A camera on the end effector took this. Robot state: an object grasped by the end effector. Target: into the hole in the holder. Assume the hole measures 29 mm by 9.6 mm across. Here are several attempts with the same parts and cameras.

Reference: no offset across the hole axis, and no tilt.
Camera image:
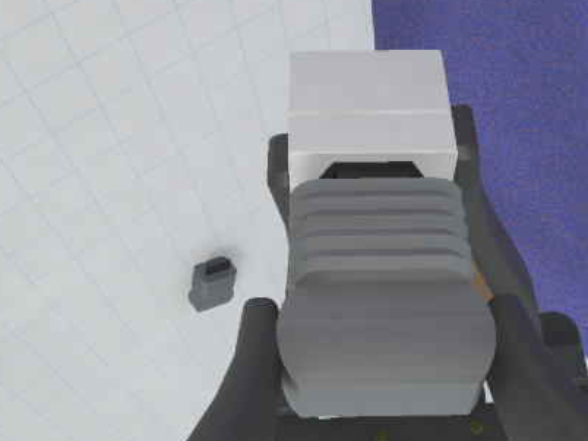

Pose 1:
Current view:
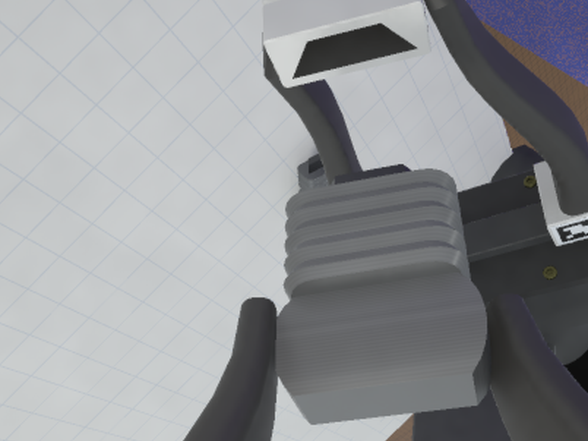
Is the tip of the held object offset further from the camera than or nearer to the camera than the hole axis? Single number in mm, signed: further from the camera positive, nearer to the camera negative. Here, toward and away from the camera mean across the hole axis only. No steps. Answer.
+8.2
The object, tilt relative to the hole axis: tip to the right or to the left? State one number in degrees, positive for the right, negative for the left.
+2
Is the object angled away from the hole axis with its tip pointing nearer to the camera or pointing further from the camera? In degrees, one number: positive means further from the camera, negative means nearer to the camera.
+8
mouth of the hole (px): x=348, y=48

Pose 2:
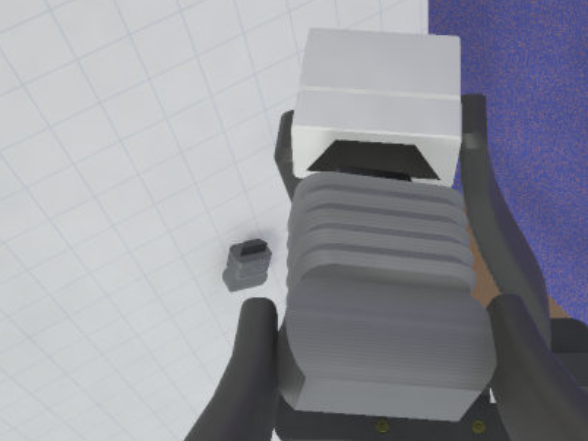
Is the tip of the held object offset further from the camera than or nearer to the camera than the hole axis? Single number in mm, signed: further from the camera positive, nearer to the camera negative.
+2.7
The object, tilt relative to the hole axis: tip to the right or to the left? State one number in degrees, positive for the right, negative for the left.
-6
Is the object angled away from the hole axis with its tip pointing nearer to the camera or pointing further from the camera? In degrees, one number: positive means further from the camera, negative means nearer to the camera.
0
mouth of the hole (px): x=374, y=159
